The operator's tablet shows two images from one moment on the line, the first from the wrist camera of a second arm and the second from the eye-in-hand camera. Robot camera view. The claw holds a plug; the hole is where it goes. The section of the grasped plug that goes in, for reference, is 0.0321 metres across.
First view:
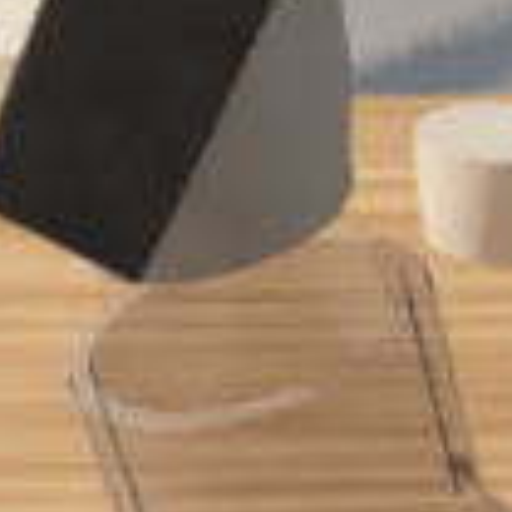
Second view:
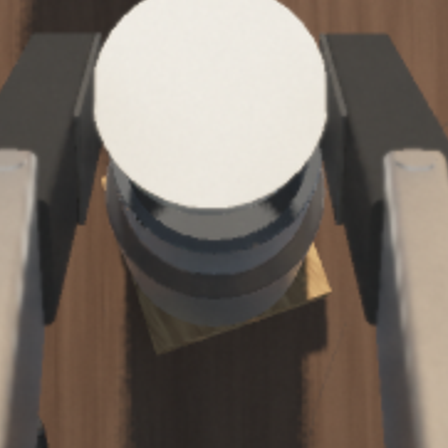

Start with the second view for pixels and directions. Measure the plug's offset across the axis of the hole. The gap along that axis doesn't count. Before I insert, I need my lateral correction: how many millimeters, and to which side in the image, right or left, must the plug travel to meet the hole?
1.2 mm, right
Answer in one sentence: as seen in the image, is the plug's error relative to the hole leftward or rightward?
Its error is leftward.
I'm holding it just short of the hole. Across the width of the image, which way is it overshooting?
To the left.
